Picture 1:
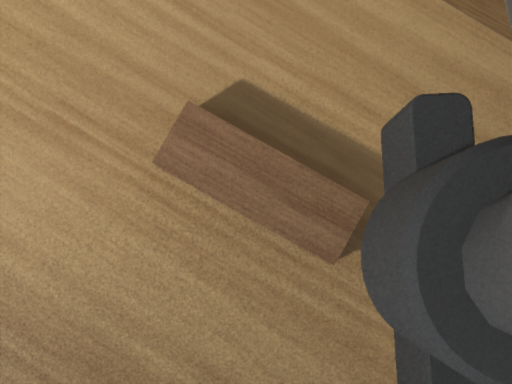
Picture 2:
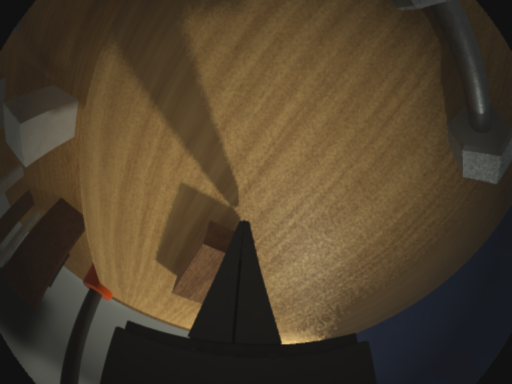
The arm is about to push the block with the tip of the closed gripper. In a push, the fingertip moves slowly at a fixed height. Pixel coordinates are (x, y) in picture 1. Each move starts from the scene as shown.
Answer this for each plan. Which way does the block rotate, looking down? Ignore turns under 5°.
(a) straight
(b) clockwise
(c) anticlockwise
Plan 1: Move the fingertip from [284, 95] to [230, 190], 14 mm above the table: c
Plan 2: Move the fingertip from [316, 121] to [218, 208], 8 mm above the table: c
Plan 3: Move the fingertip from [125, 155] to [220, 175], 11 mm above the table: a
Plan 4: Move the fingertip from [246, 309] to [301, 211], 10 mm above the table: c
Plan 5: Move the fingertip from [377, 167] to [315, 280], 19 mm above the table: b
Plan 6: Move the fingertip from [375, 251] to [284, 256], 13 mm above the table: b
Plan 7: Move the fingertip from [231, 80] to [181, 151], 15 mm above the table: c
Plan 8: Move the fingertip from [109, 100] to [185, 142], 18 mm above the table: a
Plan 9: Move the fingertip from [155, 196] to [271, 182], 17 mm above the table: b
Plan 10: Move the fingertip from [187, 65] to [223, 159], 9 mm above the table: c
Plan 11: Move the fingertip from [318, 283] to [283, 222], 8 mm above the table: c
